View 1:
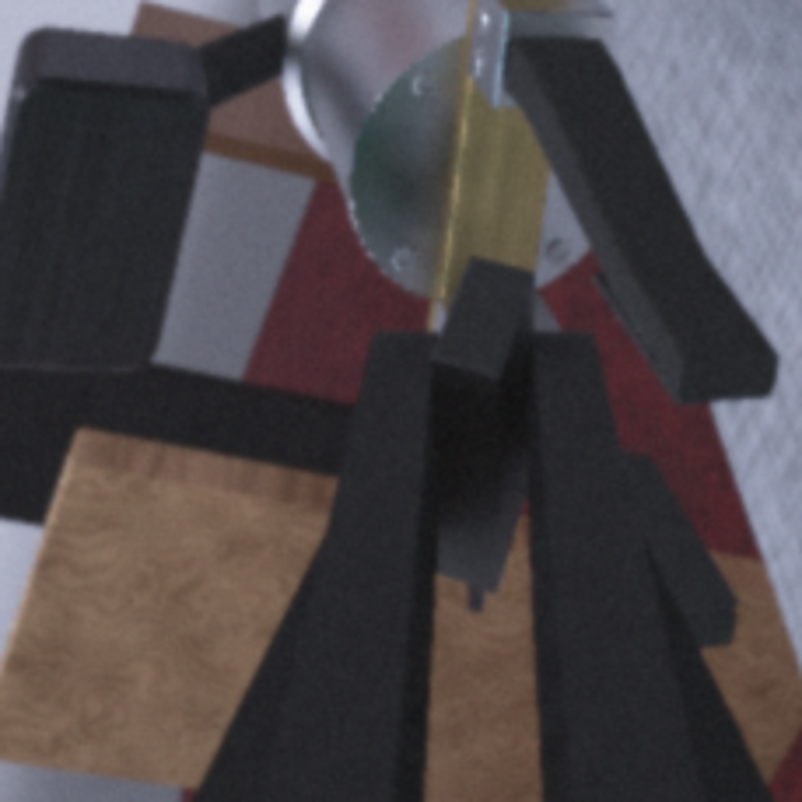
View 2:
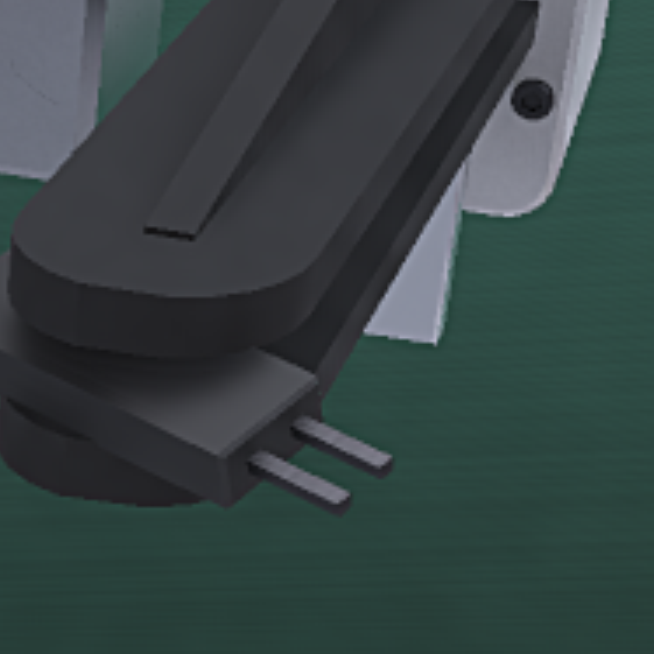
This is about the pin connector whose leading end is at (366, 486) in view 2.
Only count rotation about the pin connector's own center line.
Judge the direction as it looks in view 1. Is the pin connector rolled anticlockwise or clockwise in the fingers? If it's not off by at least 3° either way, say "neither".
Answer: Clockwise

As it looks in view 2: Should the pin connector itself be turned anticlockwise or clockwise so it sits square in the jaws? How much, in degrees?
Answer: Clockwise, 18°

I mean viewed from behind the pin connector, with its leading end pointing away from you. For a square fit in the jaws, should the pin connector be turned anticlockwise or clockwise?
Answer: Anticlockwise
